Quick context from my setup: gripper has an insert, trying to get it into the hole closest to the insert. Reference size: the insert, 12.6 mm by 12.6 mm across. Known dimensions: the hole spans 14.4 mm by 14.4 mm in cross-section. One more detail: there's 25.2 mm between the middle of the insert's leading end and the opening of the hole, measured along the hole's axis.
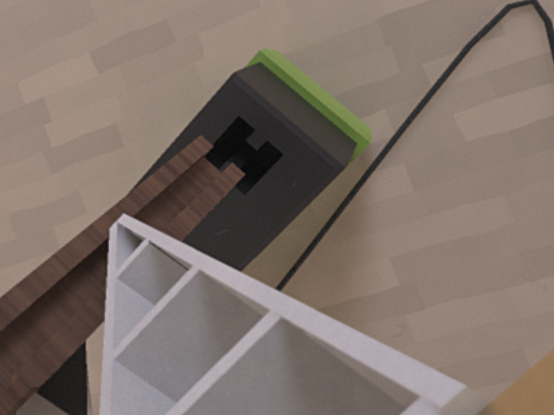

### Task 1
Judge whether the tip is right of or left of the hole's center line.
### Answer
Left
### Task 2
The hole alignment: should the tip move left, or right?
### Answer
Right
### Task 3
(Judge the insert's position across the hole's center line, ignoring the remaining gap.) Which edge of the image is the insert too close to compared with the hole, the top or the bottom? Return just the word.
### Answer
top
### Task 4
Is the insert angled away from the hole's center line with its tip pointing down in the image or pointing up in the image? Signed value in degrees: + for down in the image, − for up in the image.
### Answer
-9
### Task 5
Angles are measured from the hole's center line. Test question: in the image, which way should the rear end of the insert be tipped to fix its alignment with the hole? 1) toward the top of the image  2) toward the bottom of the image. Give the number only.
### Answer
1
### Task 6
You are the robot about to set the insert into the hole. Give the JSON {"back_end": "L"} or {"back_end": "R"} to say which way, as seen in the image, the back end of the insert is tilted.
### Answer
{"back_end": "L"}
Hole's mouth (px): (241, 155)
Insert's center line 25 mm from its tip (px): (160, 215)
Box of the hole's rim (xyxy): [203, 119, 281, 191]
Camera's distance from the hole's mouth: 20.6 cm
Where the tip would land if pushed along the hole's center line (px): (231, 152)
